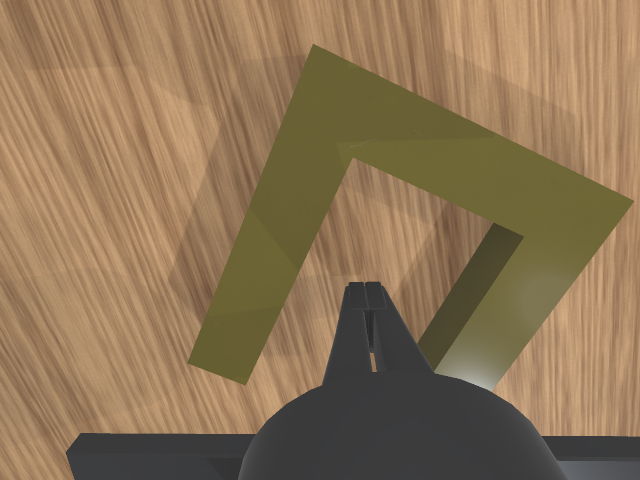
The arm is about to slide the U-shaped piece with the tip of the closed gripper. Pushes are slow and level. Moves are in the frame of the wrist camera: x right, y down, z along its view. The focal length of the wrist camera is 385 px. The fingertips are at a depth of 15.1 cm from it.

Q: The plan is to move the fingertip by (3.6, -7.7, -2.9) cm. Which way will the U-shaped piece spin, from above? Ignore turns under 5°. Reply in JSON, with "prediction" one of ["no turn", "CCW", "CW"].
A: {"prediction": "no turn"}
